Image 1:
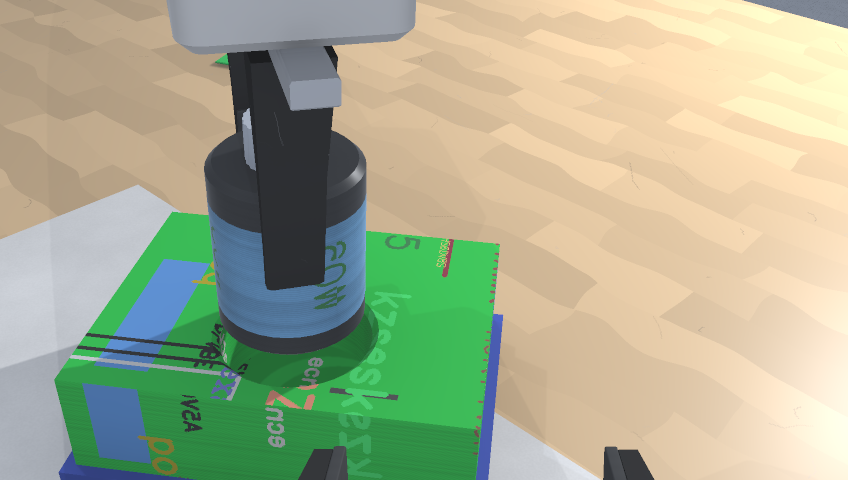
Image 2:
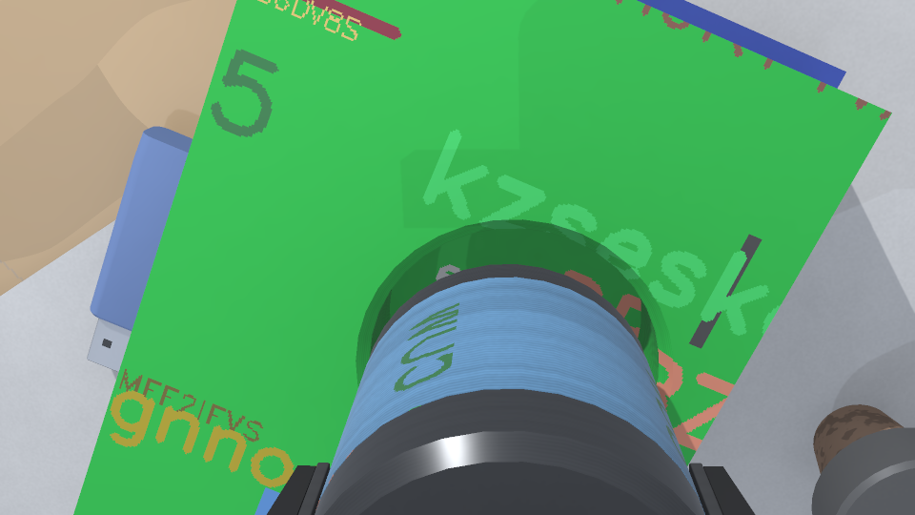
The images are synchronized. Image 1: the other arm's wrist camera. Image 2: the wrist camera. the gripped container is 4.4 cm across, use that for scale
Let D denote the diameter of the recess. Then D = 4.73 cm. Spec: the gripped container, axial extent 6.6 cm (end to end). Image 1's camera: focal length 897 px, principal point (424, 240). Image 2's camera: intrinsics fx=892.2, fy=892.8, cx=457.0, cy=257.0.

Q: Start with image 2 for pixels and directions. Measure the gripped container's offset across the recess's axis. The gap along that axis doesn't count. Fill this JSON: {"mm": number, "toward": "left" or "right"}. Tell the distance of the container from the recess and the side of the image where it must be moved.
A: {"mm": 0.8, "toward": "right"}
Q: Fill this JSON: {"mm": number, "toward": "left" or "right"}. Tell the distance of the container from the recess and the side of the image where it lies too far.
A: {"mm": 0.8, "toward": "left"}
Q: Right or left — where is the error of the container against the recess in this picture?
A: Left
